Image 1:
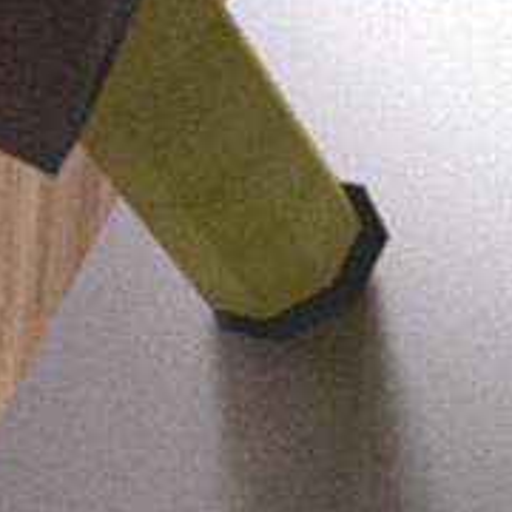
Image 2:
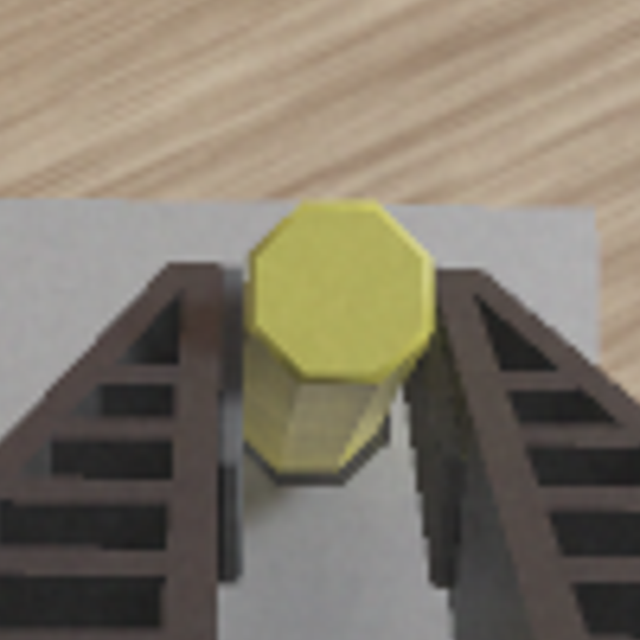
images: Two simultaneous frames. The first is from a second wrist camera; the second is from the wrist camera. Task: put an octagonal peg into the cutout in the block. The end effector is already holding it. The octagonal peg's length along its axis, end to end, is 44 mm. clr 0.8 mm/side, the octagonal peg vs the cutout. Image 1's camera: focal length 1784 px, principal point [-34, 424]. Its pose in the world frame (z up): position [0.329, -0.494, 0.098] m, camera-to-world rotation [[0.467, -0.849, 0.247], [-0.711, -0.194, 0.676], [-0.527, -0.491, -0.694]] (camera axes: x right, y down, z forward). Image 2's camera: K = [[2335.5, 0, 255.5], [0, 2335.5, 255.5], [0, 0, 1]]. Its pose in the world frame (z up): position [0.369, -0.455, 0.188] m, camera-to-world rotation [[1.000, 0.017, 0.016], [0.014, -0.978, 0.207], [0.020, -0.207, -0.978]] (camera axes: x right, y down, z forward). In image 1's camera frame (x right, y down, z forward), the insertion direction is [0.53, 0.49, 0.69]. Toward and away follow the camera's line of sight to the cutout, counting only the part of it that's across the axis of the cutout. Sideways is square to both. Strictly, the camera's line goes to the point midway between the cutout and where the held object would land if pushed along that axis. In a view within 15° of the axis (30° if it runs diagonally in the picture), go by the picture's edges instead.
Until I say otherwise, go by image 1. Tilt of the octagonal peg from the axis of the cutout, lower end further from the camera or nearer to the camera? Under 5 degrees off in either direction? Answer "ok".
ok
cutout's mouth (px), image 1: [291, 257]
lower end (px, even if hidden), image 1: [277, 248]
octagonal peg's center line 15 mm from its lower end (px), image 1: [172, 102]
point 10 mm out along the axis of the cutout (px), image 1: [224, 164]
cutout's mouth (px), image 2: [310, 407]
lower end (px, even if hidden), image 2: [306, 401]
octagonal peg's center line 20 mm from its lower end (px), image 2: [319, 358]
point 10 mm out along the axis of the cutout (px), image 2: [316, 386]
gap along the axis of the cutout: 1.4 mm
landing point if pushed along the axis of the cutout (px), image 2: [305, 404]
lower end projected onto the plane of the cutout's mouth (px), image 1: [286, 261]
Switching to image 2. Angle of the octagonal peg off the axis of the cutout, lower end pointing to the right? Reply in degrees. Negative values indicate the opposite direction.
0
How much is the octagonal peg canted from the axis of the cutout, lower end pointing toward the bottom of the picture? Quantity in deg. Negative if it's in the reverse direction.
0
